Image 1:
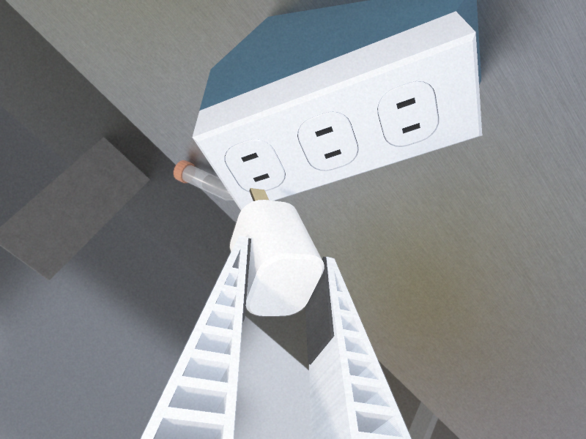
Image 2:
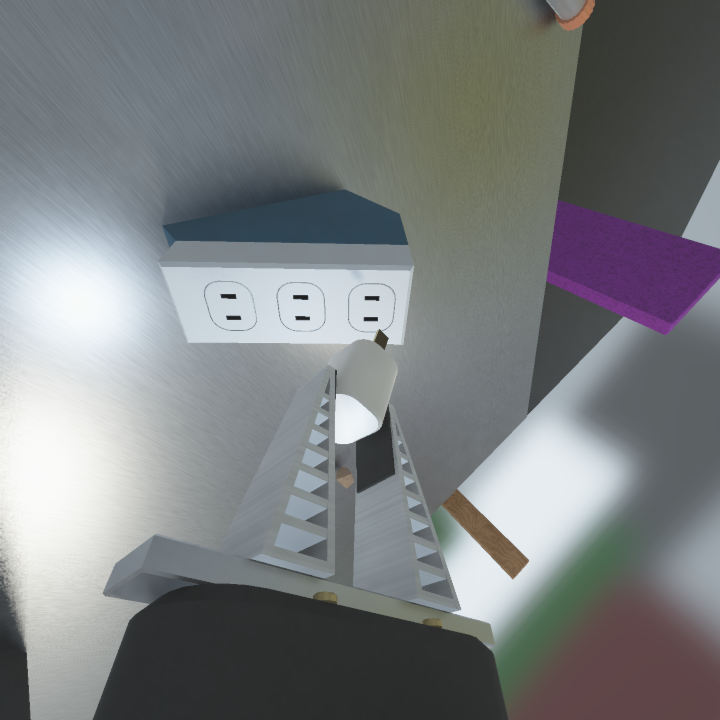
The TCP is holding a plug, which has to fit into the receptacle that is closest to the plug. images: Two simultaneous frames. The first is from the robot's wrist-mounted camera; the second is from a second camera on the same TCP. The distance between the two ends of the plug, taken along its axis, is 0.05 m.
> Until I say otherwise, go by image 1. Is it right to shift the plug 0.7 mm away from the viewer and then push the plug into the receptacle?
Not yet. Swing the plug's back end 15° to the left and 7° away from the viewer, pivoting on its tip. Twist it 42° anticlockwise, as seen from its back end. Then make that move, and push it straight in.
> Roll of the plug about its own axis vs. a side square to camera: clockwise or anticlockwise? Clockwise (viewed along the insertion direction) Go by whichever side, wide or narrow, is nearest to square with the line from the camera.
Clockwise
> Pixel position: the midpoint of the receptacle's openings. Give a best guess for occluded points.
[255, 167]
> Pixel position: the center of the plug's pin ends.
[252, 202]
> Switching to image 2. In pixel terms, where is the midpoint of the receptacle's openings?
[371, 309]
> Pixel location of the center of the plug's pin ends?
[373, 340]
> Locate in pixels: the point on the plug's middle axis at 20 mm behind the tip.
[362, 367]
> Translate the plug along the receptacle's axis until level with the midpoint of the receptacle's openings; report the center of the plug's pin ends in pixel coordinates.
[371, 310]
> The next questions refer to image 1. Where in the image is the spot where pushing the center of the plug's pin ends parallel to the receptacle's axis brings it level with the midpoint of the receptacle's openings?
[254, 166]
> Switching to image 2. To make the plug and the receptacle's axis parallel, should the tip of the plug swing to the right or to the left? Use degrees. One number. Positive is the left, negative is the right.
16
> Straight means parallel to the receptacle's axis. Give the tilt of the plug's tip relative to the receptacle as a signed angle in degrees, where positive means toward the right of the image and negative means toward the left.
+16°
